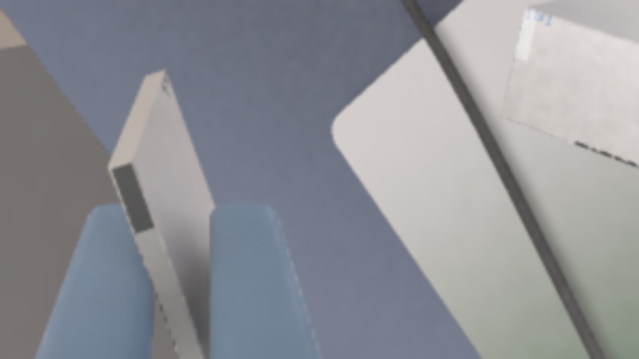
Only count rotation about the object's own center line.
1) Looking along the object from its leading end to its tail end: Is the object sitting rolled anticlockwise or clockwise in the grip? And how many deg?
19 degrees clockwise
